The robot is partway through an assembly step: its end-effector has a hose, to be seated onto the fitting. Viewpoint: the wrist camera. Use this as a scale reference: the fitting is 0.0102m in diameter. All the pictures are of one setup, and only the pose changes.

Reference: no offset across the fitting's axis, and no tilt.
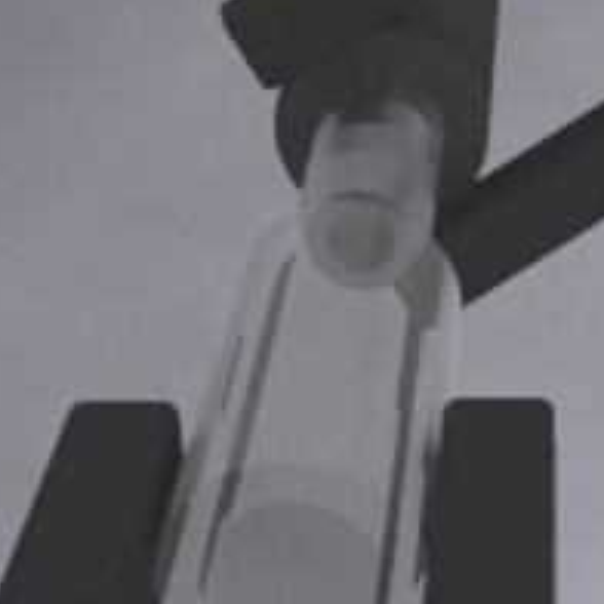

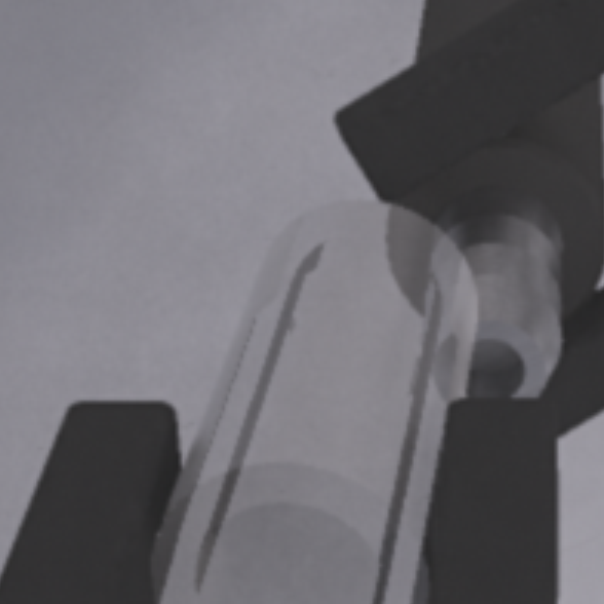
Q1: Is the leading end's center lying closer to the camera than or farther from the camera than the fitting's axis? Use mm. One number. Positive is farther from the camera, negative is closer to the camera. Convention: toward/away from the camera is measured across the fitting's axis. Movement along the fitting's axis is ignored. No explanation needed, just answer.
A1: -4.3
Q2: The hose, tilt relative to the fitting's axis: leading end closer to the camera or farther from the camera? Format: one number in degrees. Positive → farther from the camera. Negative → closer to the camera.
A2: 0
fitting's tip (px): (489, 371)

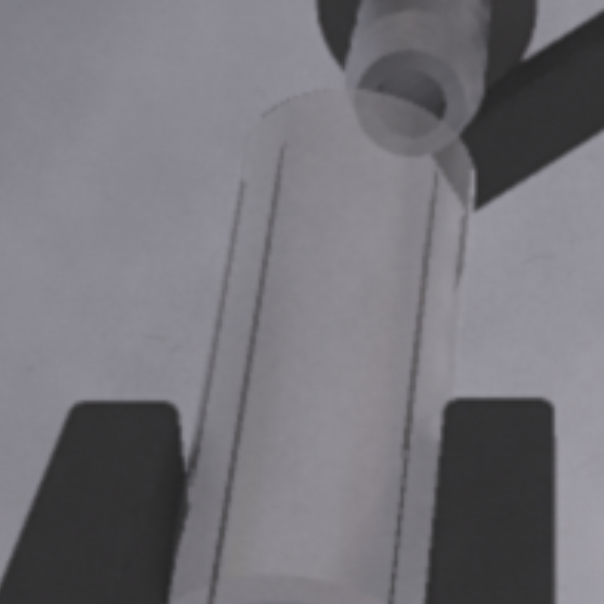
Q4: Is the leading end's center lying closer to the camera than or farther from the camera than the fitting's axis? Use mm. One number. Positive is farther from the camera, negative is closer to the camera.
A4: 0.7
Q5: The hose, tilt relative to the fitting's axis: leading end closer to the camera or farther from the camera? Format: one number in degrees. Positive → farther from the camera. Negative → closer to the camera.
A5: -25
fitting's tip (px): (410, 104)

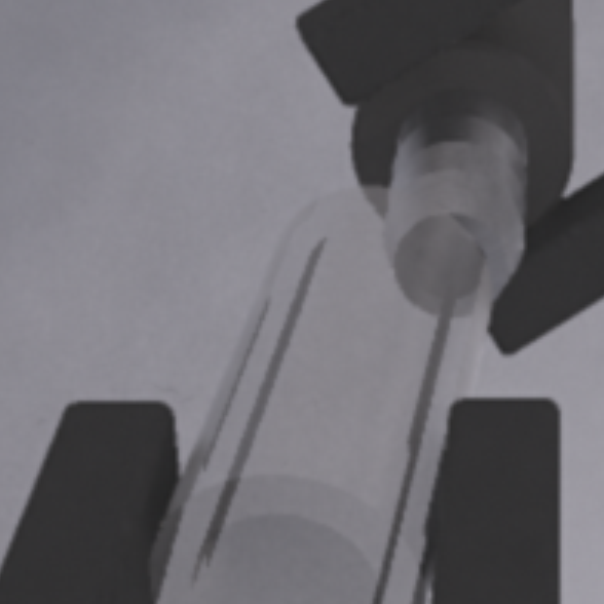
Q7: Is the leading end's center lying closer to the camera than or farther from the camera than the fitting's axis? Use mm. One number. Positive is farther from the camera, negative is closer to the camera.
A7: 1.1
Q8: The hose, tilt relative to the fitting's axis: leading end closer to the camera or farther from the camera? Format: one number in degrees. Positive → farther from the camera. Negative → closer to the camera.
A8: -3
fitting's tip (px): (450, 266)
